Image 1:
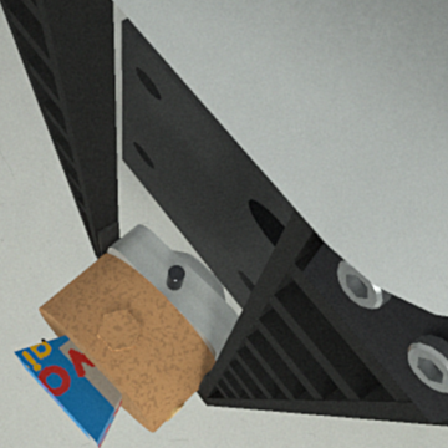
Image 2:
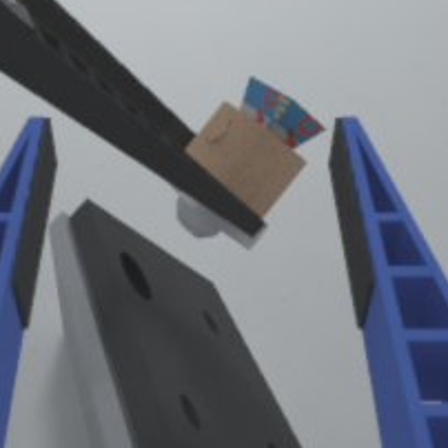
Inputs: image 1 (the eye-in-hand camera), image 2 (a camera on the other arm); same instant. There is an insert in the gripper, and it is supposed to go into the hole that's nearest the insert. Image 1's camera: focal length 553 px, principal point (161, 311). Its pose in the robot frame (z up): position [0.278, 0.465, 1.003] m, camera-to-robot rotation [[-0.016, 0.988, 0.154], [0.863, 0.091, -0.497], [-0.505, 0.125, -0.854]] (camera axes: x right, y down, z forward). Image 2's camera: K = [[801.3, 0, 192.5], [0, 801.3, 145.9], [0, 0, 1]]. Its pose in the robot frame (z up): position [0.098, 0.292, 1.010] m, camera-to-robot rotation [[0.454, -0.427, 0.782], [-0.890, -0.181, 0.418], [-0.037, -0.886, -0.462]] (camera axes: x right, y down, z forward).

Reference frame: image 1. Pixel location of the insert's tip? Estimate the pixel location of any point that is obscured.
(204, 271)

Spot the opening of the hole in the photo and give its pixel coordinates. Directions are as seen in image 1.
(278, 235)

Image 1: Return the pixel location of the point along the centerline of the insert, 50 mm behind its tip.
(66, 395)

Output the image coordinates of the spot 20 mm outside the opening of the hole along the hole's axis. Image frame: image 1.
(223, 272)

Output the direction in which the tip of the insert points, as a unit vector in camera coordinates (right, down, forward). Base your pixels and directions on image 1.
[0.71, -0.64, 0.28]

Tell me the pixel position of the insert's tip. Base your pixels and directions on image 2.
(186, 228)

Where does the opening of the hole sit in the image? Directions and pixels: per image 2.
(135, 275)

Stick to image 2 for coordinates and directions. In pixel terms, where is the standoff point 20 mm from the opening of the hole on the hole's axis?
(175, 232)

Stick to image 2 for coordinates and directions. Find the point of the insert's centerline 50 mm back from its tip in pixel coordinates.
(282, 108)

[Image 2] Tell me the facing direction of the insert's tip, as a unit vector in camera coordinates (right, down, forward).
[-0.62, 0.78, 0.02]

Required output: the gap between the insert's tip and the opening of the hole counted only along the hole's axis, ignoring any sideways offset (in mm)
24 mm

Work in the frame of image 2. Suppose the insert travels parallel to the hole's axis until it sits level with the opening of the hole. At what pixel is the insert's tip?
(137, 280)

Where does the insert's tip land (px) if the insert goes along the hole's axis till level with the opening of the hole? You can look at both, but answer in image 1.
(271, 227)

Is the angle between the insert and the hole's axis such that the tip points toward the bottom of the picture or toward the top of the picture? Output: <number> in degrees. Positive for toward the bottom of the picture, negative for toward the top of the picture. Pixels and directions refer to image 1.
-8

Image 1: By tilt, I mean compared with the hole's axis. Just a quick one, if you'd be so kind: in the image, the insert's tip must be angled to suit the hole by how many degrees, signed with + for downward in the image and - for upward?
+8°

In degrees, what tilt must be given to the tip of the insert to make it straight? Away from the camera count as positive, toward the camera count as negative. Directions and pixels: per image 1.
-2°

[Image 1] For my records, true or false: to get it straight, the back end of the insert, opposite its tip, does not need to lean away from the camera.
False

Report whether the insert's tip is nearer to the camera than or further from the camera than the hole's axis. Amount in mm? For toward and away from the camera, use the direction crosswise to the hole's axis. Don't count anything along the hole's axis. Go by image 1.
further, 1 mm

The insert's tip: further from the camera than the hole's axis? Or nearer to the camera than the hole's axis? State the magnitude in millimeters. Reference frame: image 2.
nearer, 3 mm
